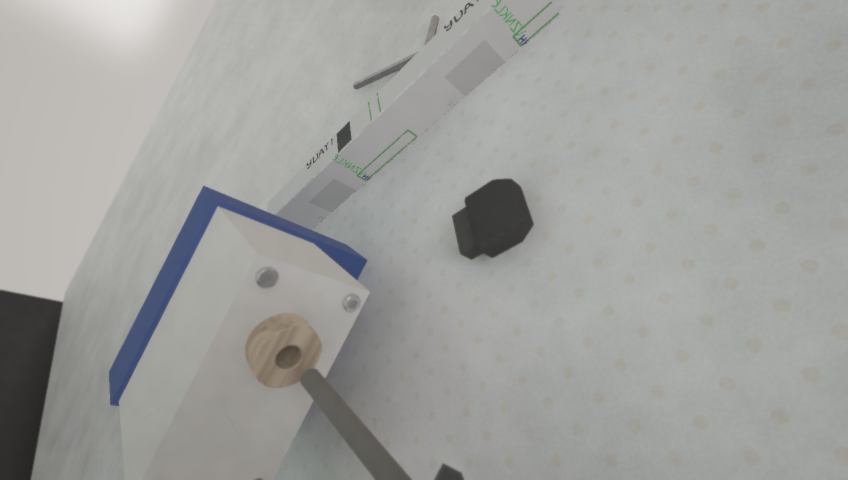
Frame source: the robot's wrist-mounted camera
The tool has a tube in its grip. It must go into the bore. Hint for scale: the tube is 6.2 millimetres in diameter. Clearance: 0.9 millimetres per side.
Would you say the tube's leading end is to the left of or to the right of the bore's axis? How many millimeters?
1.8 mm right
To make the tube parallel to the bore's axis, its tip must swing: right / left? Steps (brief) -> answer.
Tip at (309, 377)
30 mm back along its center line: (361, 440)
If it were straight, that would be at (354, 444)
The difference has a component of 7.6 px right
At about 4.26 px/mm, that's 7.6 / 4.26 = 1.8 mm
Its rear end leans asin(1.8 / 30) = 3° that way, so its tip points left
Final answer: right
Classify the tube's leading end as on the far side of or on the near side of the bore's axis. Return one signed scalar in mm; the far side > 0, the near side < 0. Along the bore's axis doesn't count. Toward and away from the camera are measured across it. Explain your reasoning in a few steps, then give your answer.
Tip at (309, 377), bore at (289, 358)
Gap along the axis ≈ 3.1 mm
Pushed straight in, it lands at (305, 371)
Its miss has a component of 20.6 px to the far side
Scale that way ≈ 2.52 px/mm
Offset = 20.6 / 2.52 = 8.2 mm
Final answer: 8.2
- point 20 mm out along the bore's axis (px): (315, 398)
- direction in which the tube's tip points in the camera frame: [-0.63, -0.30, 0.72]
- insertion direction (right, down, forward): [-0.58, -0.32, 0.75]
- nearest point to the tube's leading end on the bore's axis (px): (292, 363)
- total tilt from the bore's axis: 4 degrees
